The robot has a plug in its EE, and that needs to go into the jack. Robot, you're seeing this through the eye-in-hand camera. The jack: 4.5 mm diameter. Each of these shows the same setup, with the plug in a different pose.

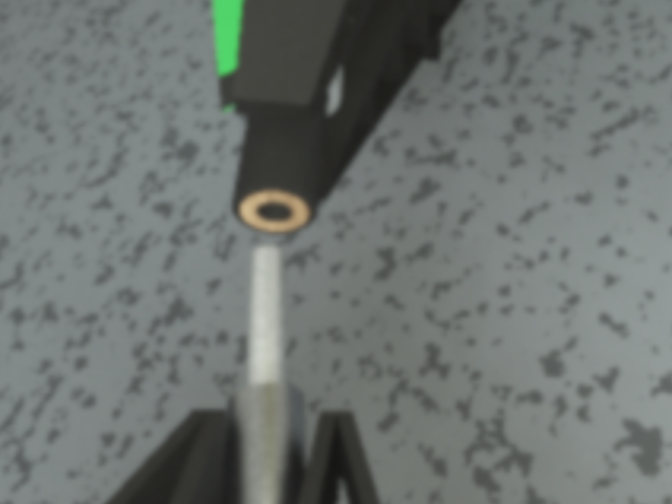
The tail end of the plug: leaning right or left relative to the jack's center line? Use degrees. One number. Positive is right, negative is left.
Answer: +6
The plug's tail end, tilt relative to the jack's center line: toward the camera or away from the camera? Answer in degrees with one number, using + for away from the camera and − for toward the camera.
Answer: -2
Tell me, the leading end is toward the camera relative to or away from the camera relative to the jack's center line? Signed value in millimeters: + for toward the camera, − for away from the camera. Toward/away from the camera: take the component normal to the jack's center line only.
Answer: -2.5
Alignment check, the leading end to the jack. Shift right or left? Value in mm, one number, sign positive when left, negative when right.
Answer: -0.2
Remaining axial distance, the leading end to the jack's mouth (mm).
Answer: 3.9 mm

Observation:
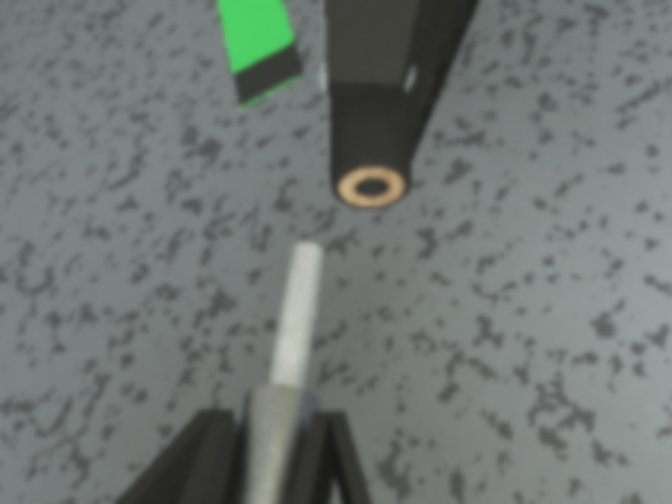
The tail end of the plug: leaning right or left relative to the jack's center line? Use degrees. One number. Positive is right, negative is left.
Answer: -8
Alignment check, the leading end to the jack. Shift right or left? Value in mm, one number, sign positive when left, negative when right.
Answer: -7.7
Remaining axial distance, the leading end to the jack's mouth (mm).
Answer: 7.8 mm

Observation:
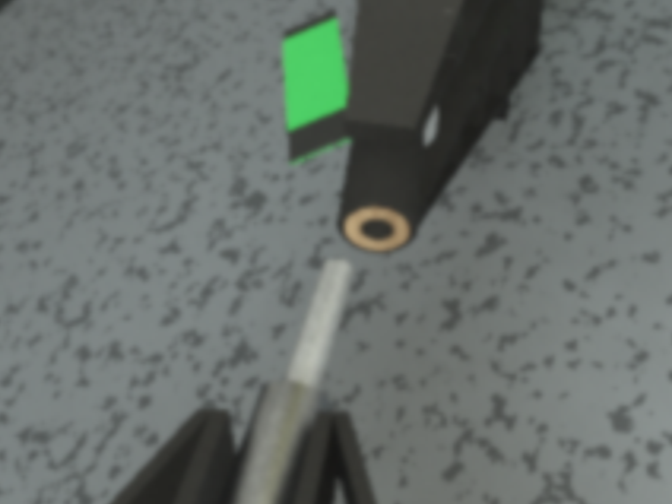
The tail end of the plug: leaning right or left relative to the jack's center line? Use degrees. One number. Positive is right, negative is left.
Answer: -7
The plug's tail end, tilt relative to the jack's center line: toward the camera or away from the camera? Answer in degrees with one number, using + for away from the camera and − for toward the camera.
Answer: -2
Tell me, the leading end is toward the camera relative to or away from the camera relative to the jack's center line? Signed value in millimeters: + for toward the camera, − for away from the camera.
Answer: -0.8
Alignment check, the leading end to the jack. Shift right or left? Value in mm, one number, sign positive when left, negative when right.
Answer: -3.9
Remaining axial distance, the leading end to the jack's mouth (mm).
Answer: 5.6 mm

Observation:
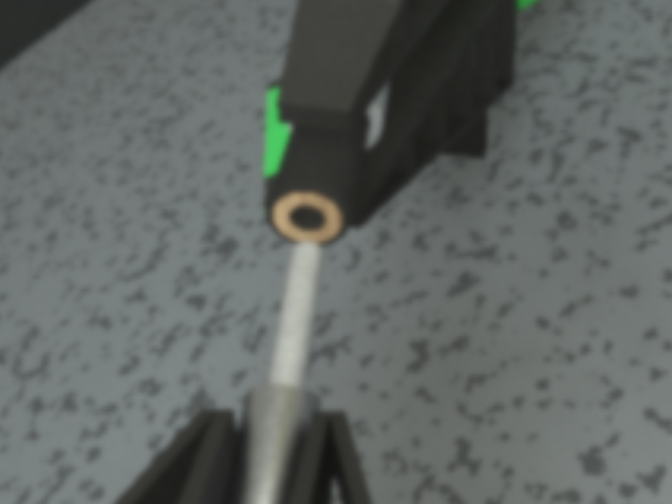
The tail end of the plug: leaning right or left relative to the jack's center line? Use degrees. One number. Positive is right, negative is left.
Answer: +4
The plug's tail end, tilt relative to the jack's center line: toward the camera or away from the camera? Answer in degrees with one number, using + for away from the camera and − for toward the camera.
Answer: +12
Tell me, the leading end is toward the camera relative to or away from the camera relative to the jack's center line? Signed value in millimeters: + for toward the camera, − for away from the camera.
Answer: -2.6
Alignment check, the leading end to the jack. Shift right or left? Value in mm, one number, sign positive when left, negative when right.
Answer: +1.0
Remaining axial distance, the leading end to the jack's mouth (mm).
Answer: 1.9 mm

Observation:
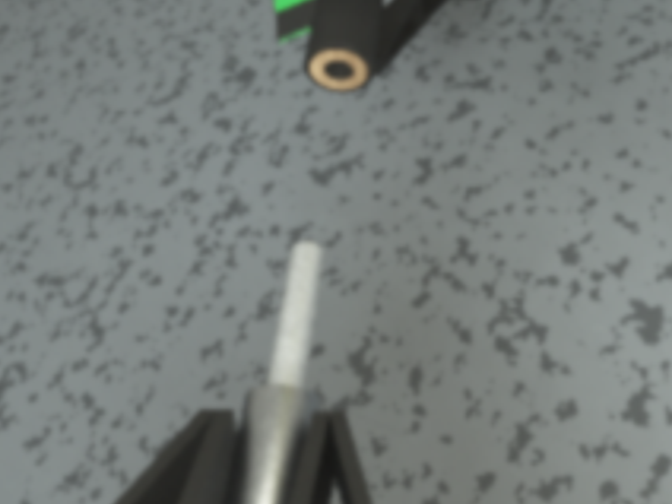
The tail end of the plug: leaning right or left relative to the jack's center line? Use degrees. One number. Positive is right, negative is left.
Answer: 0
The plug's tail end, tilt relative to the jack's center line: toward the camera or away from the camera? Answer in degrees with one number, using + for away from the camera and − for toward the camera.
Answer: 0
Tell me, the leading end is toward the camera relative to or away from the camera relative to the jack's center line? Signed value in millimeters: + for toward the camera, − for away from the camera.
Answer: 0.0
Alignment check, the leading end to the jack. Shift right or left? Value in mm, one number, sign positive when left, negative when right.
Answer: 0.0
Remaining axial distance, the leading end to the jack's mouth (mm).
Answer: 28.9 mm

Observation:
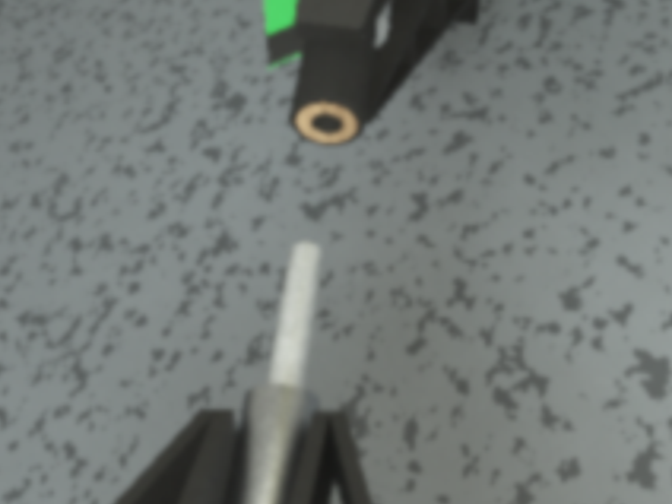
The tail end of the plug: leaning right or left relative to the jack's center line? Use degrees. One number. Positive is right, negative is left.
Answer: 0
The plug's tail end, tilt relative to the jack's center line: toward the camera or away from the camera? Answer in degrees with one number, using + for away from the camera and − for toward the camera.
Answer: 0
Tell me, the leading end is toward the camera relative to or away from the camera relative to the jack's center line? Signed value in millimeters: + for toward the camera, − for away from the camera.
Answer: +0.1
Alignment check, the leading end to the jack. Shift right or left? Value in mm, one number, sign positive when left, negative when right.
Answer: +0.2
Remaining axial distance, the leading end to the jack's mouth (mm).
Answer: 19.1 mm

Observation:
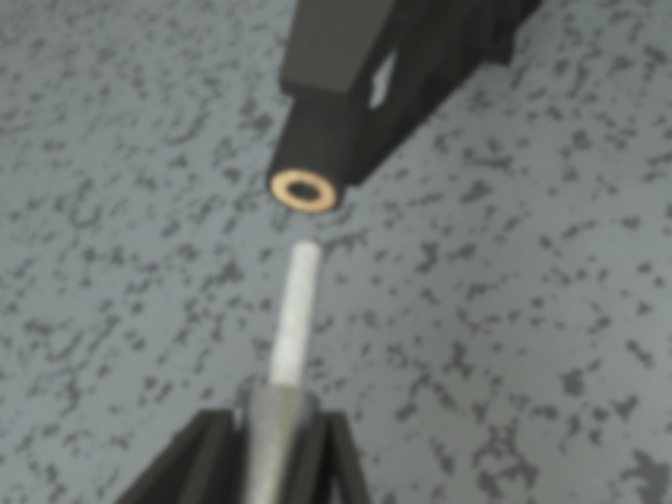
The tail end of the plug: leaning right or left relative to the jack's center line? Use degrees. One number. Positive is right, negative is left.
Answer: +6
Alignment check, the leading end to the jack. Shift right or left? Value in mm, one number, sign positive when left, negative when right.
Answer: +2.6
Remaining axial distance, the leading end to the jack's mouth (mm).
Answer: 7.8 mm
